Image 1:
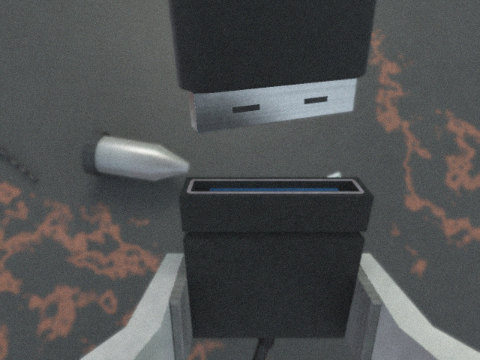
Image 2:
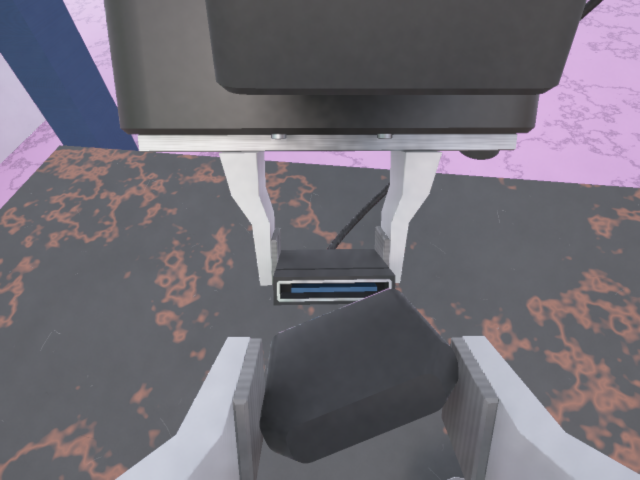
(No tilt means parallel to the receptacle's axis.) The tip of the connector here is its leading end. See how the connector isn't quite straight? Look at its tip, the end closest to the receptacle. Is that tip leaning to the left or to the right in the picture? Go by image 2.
Left
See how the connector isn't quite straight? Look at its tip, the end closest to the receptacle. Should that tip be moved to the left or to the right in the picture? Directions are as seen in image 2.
Right
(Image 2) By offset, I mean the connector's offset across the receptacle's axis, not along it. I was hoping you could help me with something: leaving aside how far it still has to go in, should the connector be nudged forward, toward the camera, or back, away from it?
forward
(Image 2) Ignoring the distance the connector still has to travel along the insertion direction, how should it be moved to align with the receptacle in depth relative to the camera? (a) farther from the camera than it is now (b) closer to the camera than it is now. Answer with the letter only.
b
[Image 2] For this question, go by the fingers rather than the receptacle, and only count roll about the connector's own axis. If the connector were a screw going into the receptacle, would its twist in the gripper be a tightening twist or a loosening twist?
It would be a loosening twist of 21 degrees.
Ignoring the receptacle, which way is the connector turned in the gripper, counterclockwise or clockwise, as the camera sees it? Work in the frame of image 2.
It's turned counterclockwise in the gripper.
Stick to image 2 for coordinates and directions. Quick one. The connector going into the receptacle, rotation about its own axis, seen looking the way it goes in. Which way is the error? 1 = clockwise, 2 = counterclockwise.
2
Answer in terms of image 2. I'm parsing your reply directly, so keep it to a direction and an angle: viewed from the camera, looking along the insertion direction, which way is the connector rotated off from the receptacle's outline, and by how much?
counterclockwise 21°
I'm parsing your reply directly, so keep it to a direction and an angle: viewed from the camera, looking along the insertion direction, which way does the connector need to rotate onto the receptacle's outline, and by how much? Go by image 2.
clockwise 21°
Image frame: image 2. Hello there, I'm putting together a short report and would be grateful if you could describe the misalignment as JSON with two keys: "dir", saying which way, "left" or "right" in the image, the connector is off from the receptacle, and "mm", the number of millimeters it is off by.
{"dir": "left", "mm": 0.9}
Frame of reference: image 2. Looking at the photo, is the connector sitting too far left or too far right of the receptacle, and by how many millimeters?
Too far left, 0.9 mm
